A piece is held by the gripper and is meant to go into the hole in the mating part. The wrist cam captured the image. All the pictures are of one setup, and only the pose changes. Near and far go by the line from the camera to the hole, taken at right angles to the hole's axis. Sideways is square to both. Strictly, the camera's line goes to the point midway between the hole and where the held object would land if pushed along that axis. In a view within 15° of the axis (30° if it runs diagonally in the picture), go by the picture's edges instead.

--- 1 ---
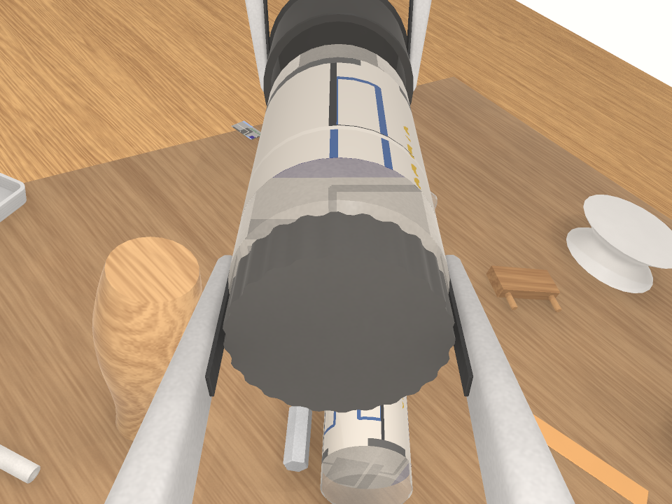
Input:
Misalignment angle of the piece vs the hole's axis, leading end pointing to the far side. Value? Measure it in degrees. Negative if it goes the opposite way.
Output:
0

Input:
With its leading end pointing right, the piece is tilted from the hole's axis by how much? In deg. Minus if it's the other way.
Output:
0

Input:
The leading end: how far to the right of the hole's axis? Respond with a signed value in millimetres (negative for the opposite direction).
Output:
0.0

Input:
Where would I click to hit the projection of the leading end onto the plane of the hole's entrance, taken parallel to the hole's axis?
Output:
(338, 91)

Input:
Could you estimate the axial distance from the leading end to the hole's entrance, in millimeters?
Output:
16.8

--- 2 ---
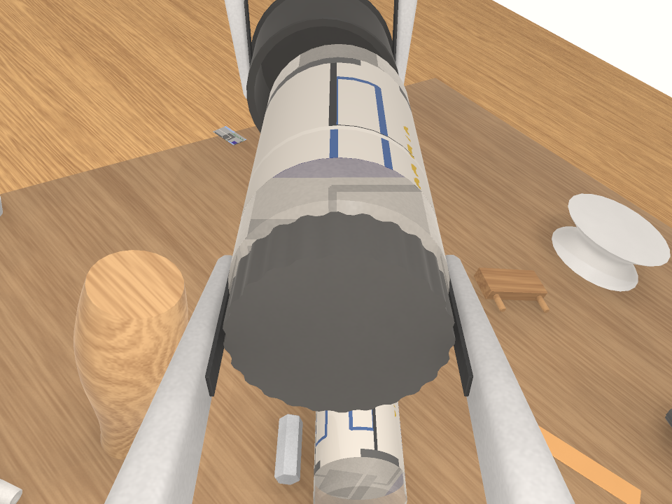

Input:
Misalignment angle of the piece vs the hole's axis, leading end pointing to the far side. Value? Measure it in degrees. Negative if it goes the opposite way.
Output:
0

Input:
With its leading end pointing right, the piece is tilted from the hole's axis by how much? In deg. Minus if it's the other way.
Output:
2

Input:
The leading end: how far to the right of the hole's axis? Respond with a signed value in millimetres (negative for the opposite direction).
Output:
4.4

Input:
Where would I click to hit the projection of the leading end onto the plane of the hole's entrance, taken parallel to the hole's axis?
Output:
(337, 98)

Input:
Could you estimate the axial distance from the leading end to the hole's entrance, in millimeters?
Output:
10.9

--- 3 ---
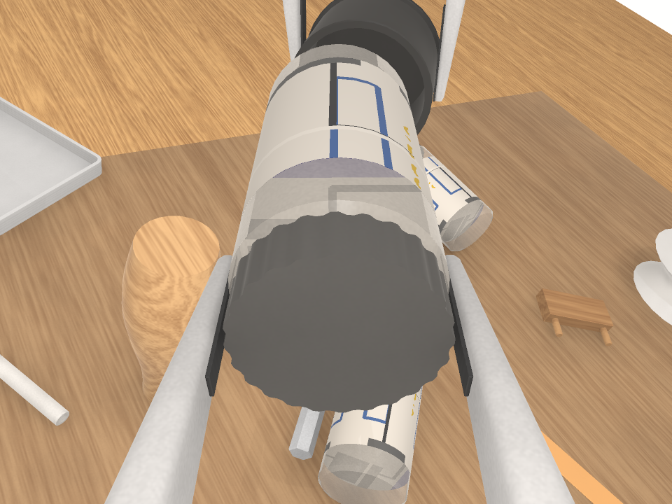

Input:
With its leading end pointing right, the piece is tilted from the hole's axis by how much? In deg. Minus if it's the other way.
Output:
-10

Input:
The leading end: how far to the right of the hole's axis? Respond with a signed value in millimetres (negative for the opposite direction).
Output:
-4.0

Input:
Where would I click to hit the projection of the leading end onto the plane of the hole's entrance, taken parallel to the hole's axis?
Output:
(350, 85)

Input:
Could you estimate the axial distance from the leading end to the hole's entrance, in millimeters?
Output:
22.6

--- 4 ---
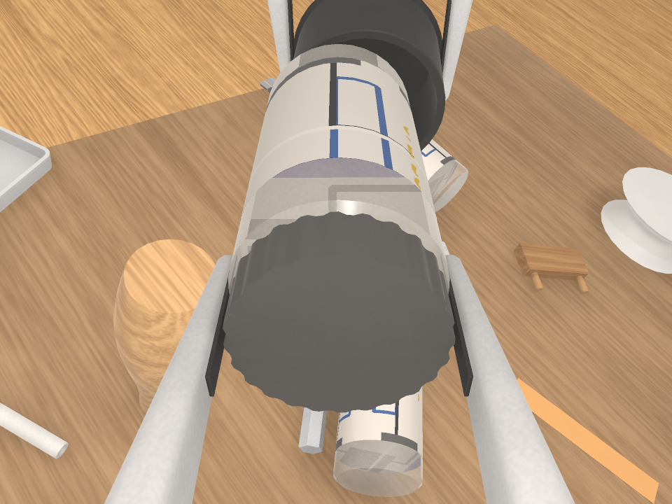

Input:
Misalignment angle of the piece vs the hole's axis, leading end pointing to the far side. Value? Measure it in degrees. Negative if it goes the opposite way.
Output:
7

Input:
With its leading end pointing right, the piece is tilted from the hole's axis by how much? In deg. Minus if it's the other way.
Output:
-3

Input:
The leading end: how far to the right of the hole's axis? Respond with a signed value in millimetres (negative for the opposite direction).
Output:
-8.2

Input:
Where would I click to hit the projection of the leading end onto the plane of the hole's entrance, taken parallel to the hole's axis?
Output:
(339, 107)

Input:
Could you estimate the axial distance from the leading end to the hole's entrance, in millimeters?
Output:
3.0

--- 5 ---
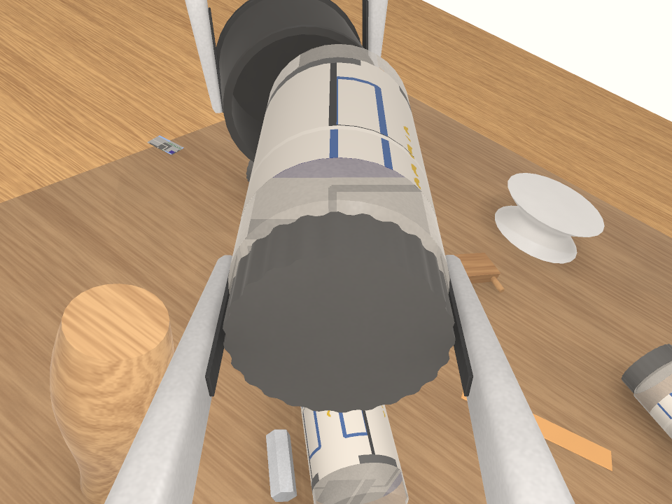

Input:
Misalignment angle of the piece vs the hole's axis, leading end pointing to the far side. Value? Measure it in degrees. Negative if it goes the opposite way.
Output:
5

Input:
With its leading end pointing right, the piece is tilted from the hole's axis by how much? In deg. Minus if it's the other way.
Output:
11

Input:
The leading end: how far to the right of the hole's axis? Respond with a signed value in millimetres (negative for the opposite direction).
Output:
9.4

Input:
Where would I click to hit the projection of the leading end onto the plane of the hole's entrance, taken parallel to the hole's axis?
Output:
(335, 106)

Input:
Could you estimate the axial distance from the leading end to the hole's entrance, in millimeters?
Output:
4.2

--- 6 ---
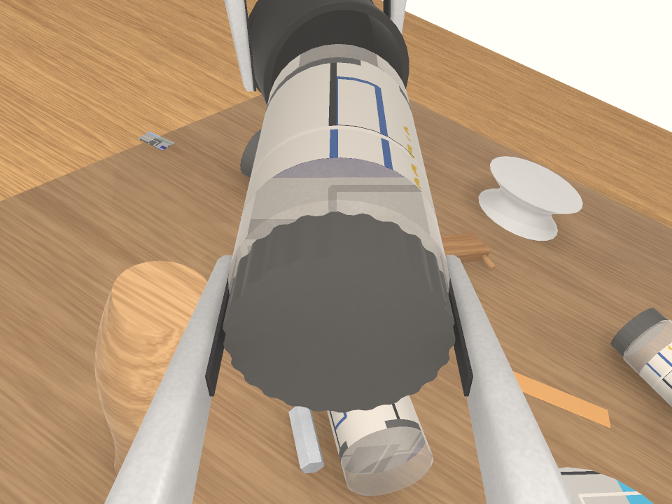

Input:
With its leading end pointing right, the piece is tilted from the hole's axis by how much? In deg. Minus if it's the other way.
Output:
16

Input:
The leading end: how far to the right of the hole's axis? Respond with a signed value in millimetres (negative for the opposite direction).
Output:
-4.9

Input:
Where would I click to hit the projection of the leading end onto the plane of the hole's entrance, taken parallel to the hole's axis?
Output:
(325, 91)

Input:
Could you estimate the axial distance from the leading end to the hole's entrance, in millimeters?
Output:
16.7

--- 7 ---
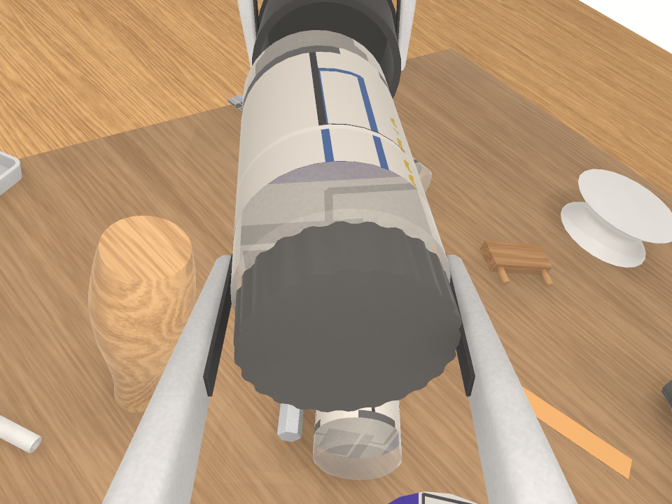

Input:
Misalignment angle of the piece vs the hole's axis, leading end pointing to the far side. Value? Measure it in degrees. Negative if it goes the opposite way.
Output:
-1

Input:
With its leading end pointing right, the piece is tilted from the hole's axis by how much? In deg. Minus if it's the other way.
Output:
-5

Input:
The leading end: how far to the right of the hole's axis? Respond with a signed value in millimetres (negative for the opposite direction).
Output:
-3.2

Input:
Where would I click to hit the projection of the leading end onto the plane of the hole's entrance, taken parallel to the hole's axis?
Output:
(317, 68)

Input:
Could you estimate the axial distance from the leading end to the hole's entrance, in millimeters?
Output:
22.7

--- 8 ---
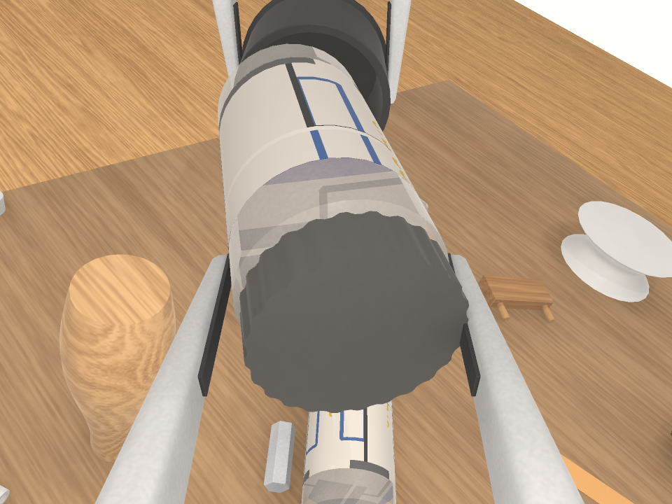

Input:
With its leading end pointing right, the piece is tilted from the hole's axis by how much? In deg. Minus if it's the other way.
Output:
-11

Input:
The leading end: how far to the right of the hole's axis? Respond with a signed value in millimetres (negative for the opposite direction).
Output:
-6.8

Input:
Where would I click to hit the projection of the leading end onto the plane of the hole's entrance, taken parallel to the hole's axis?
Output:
(290, 103)

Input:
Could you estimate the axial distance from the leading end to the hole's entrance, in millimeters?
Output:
6.7
